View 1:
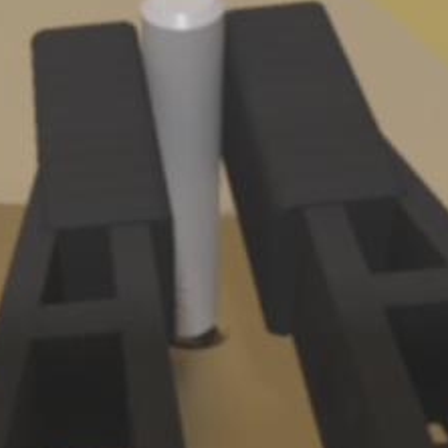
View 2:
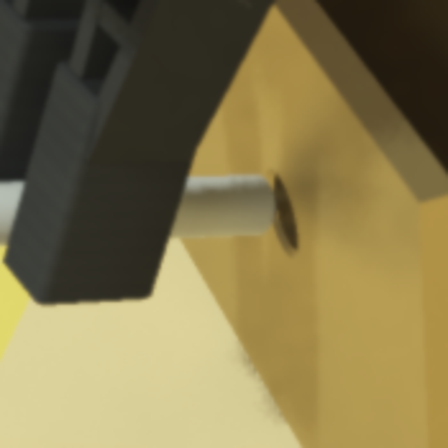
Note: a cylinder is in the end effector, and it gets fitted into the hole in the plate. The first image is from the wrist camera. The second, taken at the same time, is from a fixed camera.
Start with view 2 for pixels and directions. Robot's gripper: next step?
Tilt the cylinder's back end 10° down in the image and 21° away from the camera, pivoting on its tip. Move the cylinder 1.6 mm down in the image and 1.6 mm away from the camera. Then slide it straight in.
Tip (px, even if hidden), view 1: (184, 316)
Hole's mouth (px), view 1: (181, 325)
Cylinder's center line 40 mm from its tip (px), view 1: (182, 22)
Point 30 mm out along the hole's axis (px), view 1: (214, 78)
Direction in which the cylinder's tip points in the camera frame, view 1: [0.10, 0.74, 0.67]
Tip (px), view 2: (263, 204)
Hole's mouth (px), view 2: (281, 213)
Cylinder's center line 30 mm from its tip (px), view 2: (55, 212)
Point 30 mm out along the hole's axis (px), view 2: (51, 275)
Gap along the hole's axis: 2.4 mm
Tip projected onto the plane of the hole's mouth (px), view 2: (281, 200)
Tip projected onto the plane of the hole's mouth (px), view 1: (182, 334)
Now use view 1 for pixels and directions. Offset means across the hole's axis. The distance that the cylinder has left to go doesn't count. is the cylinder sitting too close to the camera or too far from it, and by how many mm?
too close to the camera, 2.2 mm
